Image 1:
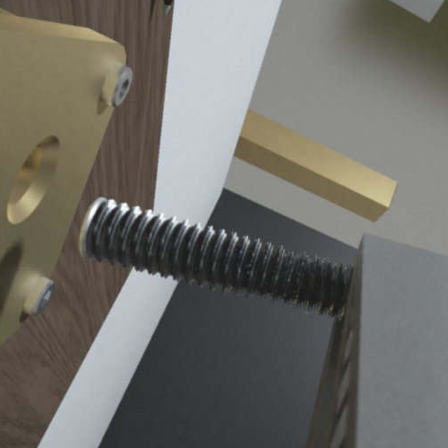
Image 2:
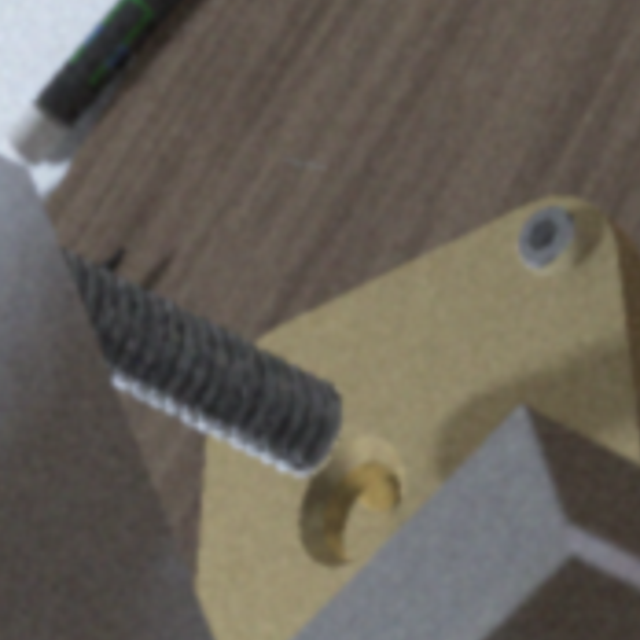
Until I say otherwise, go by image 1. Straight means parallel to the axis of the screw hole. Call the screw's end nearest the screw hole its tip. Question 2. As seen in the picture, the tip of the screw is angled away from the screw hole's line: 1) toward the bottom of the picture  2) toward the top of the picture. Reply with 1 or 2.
1
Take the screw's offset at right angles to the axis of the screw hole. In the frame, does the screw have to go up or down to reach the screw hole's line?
It has to go up in the frame.
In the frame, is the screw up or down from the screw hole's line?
It's down from the line in the frame.
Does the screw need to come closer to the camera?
Yes.
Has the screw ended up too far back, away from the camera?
Yes
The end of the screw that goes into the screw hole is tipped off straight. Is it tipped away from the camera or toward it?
away
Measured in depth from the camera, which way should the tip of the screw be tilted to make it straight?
Toward the camera
